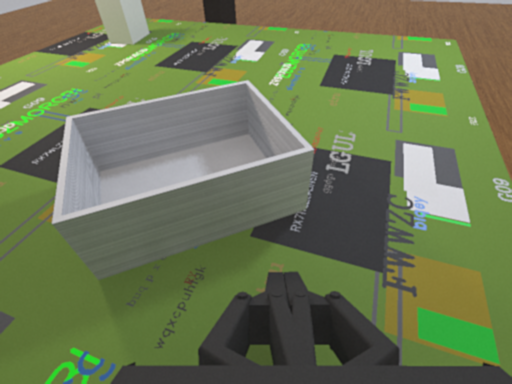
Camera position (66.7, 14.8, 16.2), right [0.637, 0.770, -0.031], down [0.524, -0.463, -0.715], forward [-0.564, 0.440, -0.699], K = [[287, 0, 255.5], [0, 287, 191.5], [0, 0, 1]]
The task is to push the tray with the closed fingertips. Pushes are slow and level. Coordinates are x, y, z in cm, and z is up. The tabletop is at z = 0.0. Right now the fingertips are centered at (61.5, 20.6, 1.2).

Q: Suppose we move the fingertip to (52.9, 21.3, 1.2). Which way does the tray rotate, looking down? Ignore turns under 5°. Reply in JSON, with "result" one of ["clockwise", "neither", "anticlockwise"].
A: {"result": "neither"}

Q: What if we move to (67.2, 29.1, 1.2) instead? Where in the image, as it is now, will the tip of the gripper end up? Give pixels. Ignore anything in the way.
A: (460, 268)

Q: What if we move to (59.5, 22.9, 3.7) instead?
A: (290, 217)

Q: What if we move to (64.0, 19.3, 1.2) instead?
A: (300, 340)
